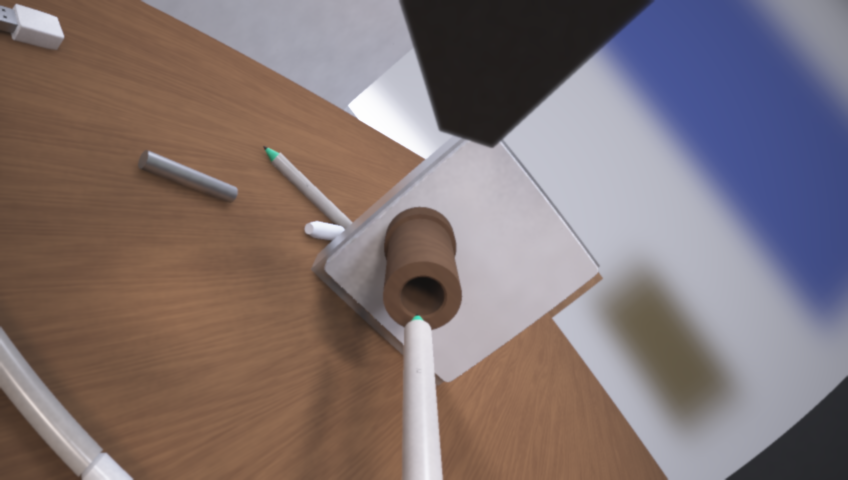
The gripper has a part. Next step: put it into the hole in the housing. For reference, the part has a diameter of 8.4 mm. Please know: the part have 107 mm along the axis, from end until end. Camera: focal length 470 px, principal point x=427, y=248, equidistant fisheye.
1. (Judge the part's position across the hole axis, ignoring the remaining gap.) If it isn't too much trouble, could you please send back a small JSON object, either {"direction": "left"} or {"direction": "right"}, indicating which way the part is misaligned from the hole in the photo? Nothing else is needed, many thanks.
{"direction": "left"}
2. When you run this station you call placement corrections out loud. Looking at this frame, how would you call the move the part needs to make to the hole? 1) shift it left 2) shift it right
2
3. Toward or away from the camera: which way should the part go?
Toward the camera
